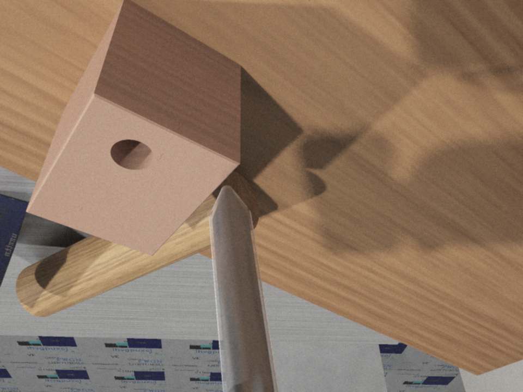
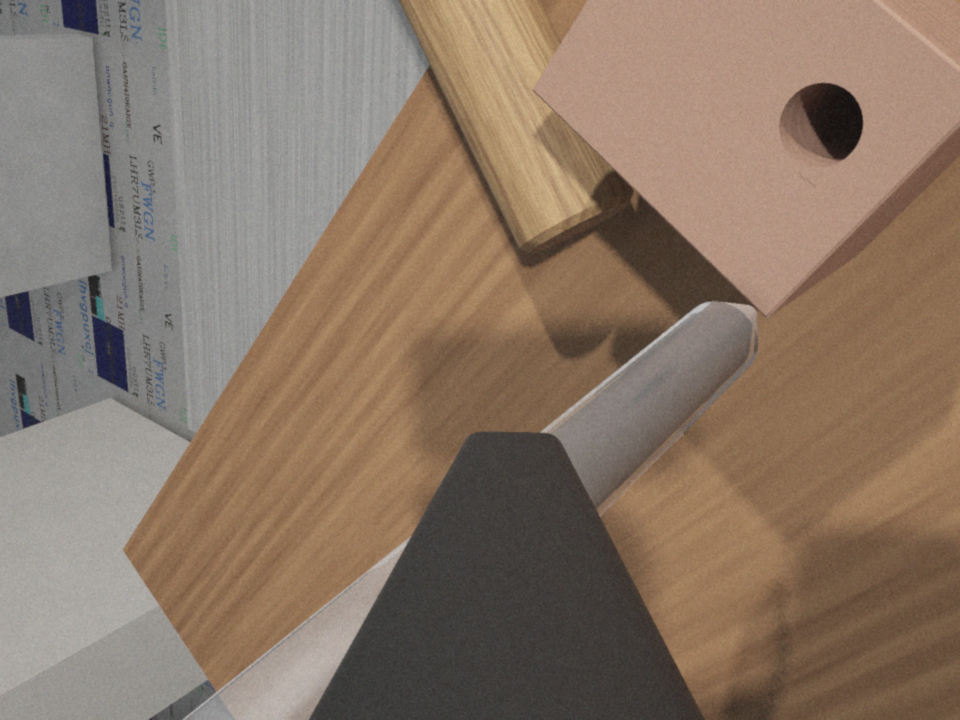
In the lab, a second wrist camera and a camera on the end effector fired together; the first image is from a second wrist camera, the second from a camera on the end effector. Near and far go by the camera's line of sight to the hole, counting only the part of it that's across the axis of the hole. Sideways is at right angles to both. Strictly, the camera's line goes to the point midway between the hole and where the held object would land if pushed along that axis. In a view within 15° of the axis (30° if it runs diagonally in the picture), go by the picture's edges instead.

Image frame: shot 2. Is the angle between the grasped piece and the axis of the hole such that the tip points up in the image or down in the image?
Up

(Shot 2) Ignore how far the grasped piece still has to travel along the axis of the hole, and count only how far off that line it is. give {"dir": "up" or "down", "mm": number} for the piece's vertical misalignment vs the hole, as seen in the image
{"dir": "down", "mm": 18.8}

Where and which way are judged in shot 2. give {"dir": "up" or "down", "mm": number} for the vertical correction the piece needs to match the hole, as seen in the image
{"dir": "up", "mm": 18.8}

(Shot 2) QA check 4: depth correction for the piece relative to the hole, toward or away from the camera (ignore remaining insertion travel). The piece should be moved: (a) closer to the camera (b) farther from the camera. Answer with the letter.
a

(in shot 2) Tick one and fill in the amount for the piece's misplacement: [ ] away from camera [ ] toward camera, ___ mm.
Away from camera, 17.3 mm

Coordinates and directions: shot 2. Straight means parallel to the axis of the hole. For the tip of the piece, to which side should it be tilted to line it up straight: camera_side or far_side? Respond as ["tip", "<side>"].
["tip", "far_side"]

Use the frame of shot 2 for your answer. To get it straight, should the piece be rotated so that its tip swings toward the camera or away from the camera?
Away from the camera
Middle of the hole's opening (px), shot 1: (132, 155)
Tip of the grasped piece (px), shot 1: (226, 188)
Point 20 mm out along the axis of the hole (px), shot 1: (119, 212)
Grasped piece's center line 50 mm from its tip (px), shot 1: (248, 375)
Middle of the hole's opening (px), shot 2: (820, 125)
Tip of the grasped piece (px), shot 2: (747, 313)
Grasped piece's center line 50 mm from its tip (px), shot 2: (557, 484)
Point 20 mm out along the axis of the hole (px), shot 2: (767, 141)
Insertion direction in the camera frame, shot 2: [0.60, -0.29, 0.75]
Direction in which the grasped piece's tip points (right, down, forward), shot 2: [0.59, -0.39, 0.71]
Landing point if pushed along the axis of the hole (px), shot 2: (771, 298)
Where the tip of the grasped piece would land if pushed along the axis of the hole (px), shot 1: (227, 163)
